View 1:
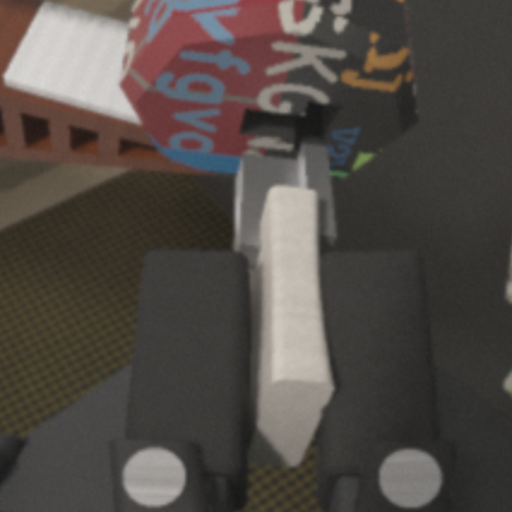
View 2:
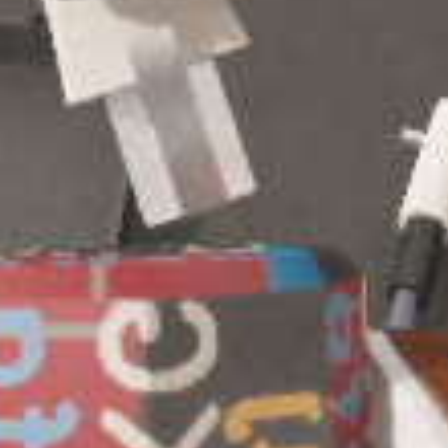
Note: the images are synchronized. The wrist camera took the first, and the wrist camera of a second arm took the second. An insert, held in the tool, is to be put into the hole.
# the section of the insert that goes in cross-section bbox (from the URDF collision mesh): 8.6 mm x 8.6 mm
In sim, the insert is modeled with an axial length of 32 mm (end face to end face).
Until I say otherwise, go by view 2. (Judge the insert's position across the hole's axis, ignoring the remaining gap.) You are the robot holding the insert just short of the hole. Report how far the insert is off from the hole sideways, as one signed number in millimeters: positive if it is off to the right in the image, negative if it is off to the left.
+4.0 mm

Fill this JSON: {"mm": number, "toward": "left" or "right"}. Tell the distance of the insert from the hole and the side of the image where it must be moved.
{"mm": 4.0, "toward": "left"}

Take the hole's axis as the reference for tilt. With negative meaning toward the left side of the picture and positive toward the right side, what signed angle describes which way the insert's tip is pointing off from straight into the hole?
+16.5°

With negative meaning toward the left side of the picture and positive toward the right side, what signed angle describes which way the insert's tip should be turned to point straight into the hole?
-16.5°
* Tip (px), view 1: [278, 169]
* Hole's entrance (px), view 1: [287, 126]
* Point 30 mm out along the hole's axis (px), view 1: [281, 405]
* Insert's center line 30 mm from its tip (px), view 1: [286, 411]
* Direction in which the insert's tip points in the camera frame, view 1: [-0.02, -0.58, 0.81]
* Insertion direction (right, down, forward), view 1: [0.02, -0.79, 0.62]
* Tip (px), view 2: [203, 209]
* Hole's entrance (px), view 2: [150, 252]
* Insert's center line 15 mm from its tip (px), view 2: [138, 15]
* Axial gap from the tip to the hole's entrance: 2.9 mm
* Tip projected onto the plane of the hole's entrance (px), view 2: [205, 250]
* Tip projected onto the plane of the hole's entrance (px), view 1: [279, 147]
